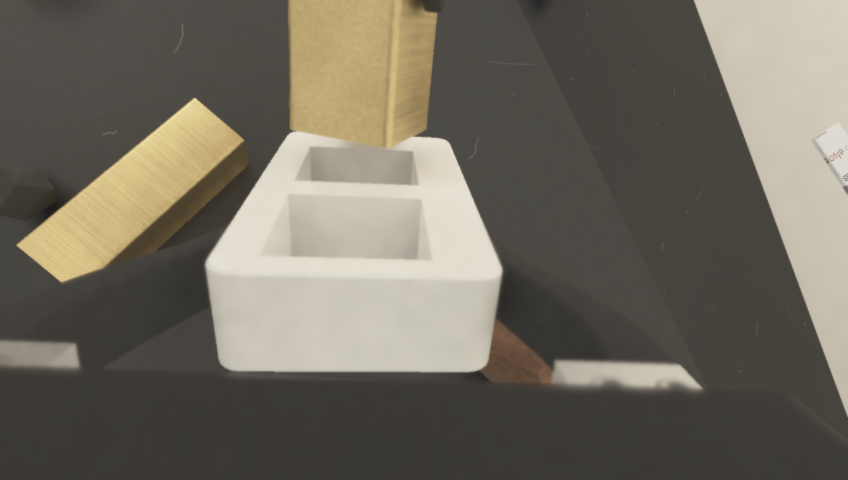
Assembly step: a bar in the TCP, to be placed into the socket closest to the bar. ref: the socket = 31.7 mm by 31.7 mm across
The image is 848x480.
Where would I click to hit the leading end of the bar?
[361, 129]
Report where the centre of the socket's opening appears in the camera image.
[360, 164]
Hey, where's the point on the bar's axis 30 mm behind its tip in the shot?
[366, 14]
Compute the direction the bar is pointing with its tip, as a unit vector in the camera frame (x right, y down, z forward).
[-0.10, 0.90, 0.42]
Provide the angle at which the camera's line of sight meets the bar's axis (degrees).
77 deg
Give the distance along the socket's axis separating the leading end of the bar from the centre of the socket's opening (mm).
8.5 mm
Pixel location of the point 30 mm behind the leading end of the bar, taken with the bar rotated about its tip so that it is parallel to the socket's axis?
[363, 14]
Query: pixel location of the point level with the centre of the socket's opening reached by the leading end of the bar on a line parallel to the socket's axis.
[361, 157]
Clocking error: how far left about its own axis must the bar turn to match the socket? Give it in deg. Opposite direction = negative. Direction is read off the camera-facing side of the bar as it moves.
-24
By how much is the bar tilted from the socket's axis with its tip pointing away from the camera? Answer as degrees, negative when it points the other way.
-1
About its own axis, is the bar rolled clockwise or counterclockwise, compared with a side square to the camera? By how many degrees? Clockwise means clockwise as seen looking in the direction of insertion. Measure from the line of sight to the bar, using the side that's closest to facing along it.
clockwise, 26 deg
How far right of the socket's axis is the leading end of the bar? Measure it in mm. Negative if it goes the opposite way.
0.4
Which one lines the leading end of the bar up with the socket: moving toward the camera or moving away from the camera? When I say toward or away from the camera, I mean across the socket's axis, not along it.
toward
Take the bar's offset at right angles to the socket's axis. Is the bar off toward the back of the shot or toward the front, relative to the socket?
Toward the back
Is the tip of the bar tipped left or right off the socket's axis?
left
